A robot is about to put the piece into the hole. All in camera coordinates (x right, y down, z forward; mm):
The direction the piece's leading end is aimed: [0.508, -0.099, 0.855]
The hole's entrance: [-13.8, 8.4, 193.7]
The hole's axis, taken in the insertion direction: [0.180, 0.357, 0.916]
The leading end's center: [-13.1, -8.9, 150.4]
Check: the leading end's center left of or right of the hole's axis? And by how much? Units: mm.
right, 9.1 mm
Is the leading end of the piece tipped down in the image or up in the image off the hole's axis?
up
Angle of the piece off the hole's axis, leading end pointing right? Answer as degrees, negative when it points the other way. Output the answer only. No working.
21
